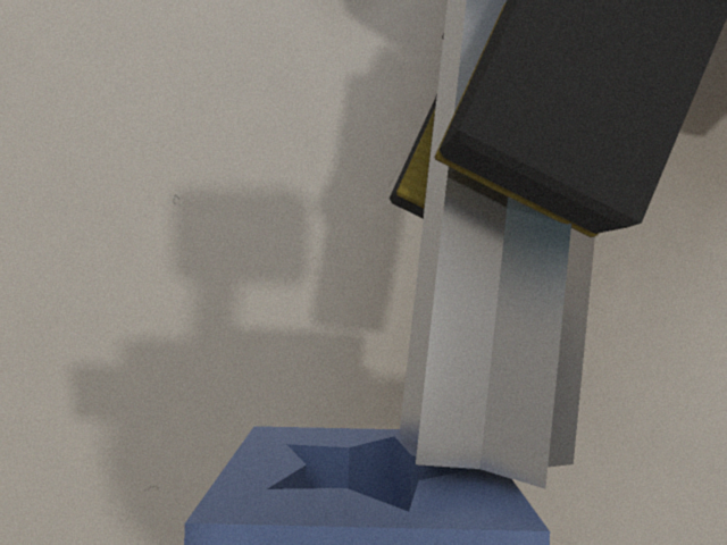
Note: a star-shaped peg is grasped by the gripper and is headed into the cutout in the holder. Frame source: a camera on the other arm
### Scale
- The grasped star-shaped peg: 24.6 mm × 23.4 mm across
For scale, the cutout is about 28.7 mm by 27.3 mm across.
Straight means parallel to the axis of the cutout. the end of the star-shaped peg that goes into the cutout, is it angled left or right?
left
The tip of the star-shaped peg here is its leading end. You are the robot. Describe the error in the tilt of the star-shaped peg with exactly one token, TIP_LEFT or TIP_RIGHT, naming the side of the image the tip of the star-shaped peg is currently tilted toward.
TIP_LEFT
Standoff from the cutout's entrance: 2 mm
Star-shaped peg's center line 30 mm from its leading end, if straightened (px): (486, 236)
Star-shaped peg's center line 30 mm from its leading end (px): (504, 238)
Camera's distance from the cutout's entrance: 8.0 cm
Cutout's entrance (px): (366, 466)
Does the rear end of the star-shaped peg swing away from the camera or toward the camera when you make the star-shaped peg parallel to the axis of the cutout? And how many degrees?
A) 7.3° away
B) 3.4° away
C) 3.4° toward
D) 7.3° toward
C
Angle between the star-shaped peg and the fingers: 18.1°
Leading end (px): (481, 455)
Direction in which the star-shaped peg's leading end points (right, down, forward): [-0.12, 0.99, -0.05]
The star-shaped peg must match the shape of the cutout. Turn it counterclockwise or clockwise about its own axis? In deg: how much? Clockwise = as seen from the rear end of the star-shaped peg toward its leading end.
Clockwise, 3.5°
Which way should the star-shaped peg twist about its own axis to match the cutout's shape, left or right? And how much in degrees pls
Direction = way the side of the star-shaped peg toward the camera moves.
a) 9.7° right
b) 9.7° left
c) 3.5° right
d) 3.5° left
d
